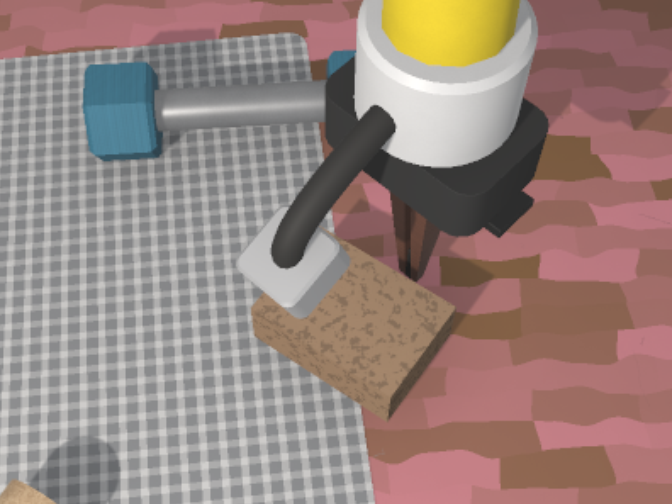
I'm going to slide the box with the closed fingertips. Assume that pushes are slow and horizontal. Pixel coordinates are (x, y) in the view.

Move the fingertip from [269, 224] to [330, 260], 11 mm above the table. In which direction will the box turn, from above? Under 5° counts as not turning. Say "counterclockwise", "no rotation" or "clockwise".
clockwise
